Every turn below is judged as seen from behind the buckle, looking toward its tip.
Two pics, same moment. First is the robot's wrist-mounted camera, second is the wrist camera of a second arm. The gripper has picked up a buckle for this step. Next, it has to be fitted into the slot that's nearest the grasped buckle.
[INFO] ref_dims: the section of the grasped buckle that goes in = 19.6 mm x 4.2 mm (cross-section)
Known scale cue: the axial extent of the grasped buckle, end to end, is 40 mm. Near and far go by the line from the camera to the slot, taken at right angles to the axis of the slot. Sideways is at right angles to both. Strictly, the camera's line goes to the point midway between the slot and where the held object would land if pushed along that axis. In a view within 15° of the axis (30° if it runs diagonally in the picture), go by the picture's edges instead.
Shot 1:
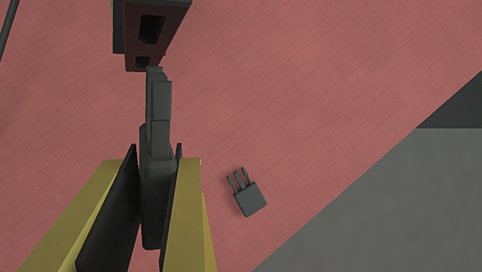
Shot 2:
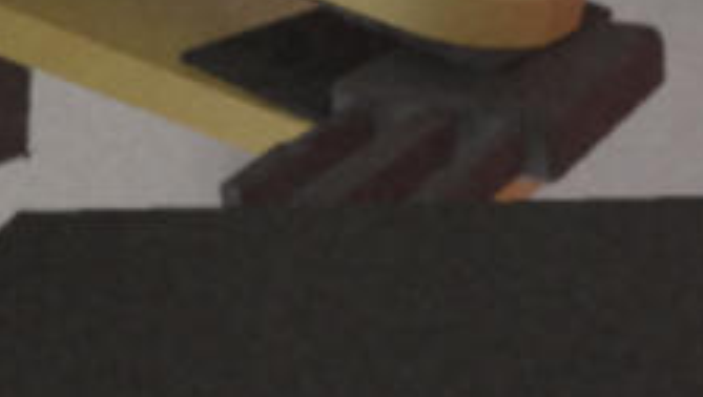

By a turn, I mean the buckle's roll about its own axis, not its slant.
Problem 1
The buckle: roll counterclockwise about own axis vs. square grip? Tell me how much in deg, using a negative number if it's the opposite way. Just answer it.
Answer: -14

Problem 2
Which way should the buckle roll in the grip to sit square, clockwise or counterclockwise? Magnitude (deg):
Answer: 14 degrees counterclockwise
